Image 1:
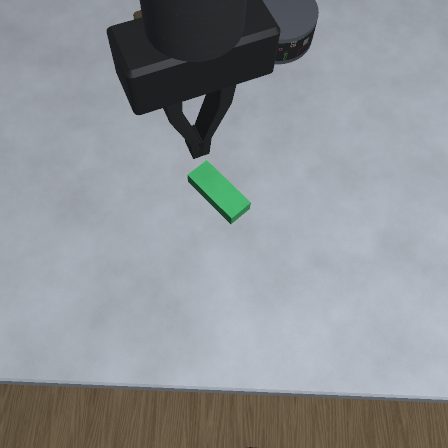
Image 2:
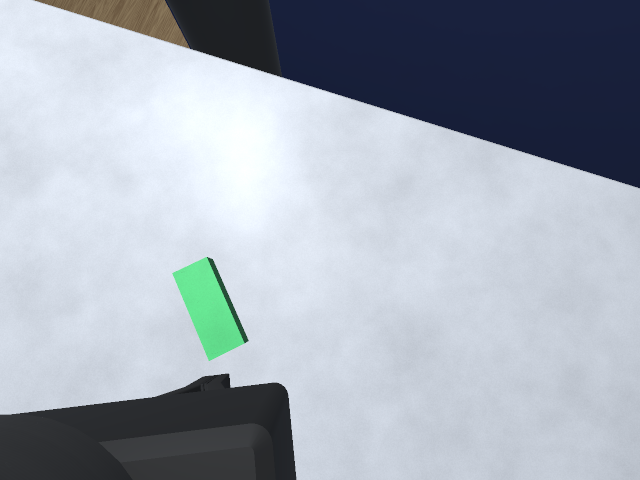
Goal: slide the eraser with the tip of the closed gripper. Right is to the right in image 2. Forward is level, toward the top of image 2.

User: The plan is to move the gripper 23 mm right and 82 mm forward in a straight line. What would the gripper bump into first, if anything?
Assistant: The eraser
